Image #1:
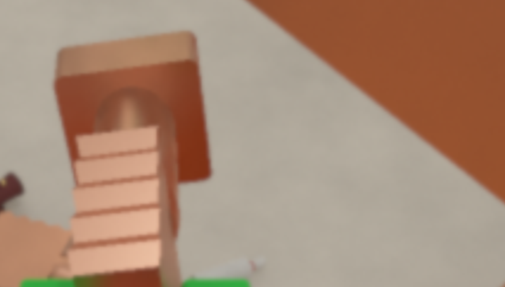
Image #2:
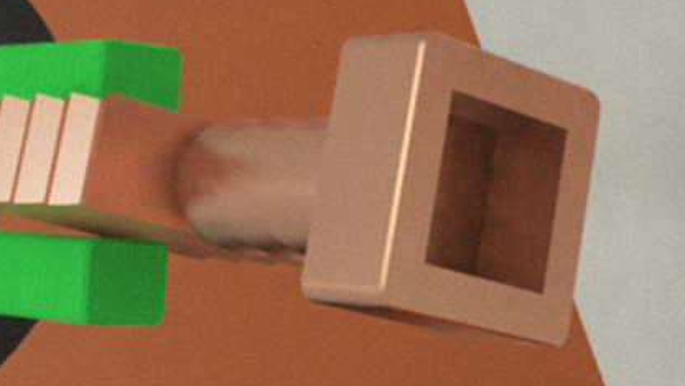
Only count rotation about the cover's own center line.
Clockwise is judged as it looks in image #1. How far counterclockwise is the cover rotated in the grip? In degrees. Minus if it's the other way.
9

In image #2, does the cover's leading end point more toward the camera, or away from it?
Toward

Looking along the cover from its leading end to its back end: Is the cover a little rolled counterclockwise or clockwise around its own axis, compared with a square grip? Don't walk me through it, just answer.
Clockwise

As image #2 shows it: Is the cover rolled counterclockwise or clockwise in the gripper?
Clockwise
